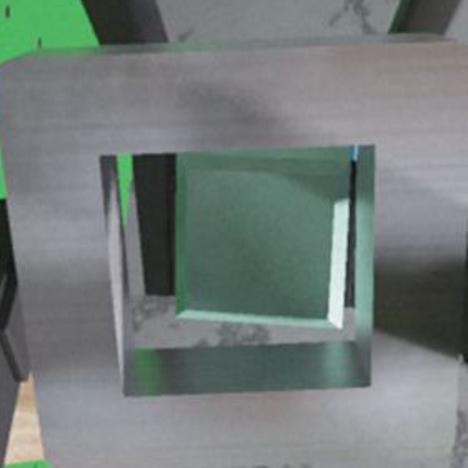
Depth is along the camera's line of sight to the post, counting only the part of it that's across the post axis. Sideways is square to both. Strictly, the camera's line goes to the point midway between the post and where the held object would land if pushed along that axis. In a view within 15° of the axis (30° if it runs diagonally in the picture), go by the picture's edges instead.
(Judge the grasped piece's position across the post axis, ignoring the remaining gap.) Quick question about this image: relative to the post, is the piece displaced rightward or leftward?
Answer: It's displaced leftward.
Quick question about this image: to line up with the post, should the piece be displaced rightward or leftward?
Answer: It should be displaced rightward.
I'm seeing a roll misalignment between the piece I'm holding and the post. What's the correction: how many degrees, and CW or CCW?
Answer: 3° CW
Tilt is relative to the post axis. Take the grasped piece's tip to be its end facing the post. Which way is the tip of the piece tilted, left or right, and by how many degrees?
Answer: Left, 10 degrees
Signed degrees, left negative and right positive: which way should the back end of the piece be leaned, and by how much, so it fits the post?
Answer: -10°
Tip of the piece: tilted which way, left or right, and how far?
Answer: 10° to the left
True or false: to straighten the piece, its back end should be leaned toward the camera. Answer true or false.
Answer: true
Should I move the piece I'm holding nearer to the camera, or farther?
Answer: I should move it farther.
